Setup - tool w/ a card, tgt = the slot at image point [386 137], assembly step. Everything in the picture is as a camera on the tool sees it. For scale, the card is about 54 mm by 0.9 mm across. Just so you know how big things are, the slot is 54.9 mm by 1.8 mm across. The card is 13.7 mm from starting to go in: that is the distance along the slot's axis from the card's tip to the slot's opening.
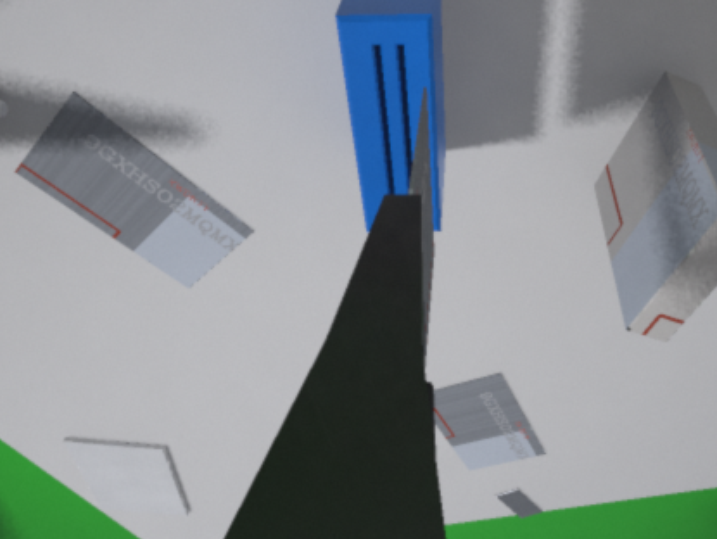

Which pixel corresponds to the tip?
[429, 177]

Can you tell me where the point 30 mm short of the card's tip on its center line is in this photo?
[424, 231]

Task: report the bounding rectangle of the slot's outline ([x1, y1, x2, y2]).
[373, 48, 396, 210]

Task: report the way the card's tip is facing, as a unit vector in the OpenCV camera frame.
[0.03, -0.70, 0.71]

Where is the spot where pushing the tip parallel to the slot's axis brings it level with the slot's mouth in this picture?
[431, 153]

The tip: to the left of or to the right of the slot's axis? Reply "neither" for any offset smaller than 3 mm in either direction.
right

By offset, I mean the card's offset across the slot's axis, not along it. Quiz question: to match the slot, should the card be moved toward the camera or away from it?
Toward it

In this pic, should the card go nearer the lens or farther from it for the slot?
Nearer

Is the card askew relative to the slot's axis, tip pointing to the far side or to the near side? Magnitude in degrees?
far side, 3°

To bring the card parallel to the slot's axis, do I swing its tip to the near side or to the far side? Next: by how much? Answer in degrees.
near side, 3°

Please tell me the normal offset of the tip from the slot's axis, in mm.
15 mm
